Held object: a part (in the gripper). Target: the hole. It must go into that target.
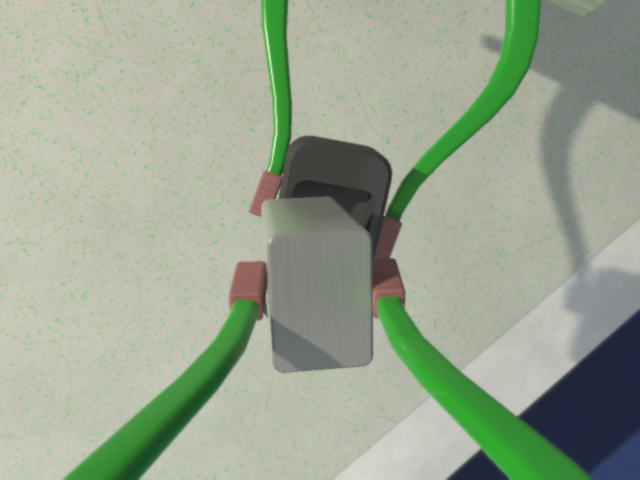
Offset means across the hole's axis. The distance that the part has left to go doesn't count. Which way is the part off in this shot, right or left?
It's off to the left.
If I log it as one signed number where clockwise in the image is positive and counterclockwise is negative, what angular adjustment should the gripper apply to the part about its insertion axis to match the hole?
12°
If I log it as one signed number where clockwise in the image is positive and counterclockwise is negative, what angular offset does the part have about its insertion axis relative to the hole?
-12°
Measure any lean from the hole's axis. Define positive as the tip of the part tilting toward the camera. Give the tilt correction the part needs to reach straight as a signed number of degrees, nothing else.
2
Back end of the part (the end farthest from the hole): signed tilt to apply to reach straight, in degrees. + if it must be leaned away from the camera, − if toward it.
2°
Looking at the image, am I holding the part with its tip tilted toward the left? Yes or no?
Yes
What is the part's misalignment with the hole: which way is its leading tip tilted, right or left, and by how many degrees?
Left, 5 degrees
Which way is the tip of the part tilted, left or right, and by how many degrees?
Left, 5 degrees
